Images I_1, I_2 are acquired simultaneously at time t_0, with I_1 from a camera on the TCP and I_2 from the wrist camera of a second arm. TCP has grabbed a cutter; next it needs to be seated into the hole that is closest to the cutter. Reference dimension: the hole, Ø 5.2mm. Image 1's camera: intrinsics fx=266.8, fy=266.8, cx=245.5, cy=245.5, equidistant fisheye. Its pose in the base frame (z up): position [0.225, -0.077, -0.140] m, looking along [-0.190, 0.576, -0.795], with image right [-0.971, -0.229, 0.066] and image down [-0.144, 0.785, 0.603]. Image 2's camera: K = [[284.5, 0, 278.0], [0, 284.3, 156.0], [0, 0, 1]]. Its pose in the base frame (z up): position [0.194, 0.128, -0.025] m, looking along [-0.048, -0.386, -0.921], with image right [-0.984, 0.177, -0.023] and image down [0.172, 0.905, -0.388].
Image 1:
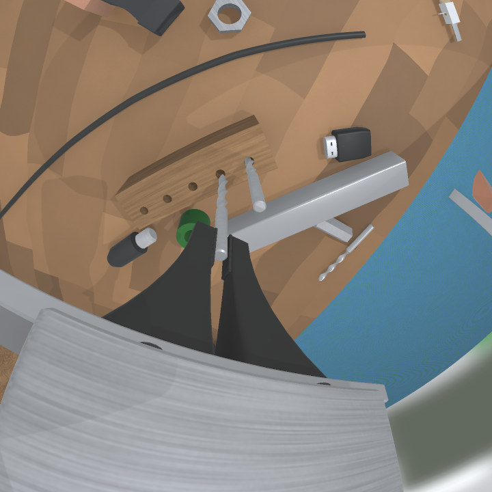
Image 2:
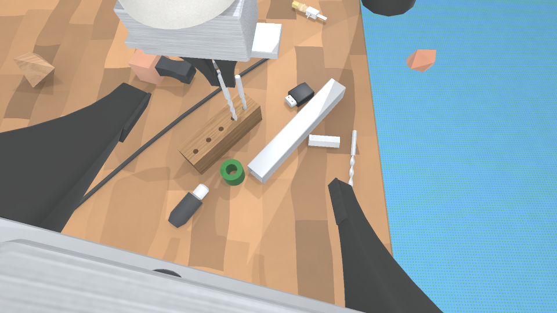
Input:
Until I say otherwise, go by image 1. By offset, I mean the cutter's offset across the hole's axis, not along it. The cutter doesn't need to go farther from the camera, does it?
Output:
No, it doesn't.
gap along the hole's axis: 0.7 mm
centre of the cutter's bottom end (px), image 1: [223, 178]
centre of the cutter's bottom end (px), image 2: [235, 119]
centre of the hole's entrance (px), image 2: [233, 118]
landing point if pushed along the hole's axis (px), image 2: [235, 119]
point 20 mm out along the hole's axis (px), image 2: [229, 107]
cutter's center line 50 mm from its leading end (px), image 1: [221, 229]
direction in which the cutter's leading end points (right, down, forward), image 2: [0.04, 0.40, 0.92]
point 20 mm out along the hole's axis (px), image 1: [219, 190]
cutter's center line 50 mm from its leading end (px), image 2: [224, 88]
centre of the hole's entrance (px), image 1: [220, 174]
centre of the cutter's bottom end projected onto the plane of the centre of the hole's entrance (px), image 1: [223, 177]
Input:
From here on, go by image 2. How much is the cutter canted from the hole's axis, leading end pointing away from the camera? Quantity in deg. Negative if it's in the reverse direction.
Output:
-1
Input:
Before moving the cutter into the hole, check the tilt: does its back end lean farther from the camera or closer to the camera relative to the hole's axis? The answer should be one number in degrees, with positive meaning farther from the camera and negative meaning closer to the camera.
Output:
1
